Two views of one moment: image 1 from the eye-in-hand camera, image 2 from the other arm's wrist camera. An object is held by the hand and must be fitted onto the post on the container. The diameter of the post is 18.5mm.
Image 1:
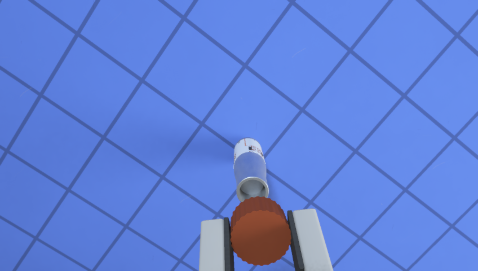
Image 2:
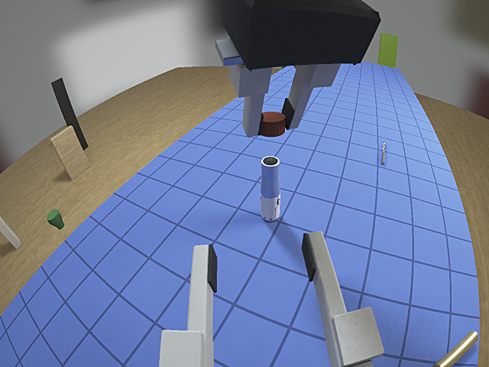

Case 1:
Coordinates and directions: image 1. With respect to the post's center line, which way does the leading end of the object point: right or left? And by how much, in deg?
left, 1 degree
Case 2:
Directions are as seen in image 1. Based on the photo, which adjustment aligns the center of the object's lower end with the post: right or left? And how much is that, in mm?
left, 1.0 mm
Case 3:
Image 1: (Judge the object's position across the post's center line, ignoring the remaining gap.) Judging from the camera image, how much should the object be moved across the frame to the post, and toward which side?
1.0 mm toward the left
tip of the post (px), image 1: (252, 192)
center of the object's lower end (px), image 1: (258, 222)
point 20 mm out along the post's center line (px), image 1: (254, 208)
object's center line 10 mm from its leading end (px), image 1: (260, 233)
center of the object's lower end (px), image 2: (271, 130)
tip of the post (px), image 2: (270, 160)
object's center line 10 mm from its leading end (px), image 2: (270, 120)
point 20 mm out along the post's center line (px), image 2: (270, 143)
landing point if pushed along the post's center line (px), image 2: (271, 160)
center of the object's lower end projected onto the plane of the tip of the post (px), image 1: (254, 192)
